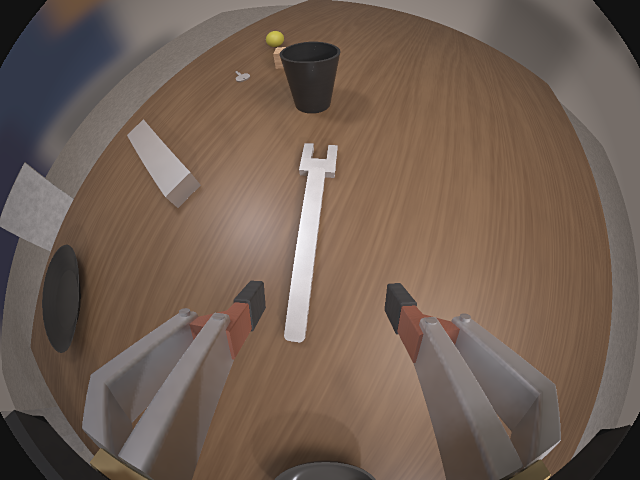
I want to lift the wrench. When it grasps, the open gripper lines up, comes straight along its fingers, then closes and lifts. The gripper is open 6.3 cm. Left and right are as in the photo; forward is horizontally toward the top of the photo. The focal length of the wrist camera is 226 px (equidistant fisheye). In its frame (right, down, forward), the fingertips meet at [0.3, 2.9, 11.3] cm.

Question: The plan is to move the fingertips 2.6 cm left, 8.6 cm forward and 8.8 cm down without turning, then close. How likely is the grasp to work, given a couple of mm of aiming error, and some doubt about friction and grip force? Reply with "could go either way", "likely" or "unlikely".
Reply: likely

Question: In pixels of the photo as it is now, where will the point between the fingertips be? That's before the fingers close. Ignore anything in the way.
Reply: [298, 218]

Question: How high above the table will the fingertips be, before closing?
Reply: 0.9 cm

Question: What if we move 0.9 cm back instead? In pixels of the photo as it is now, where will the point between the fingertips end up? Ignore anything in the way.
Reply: [325, 314]

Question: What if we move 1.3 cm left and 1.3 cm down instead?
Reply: [301, 299]
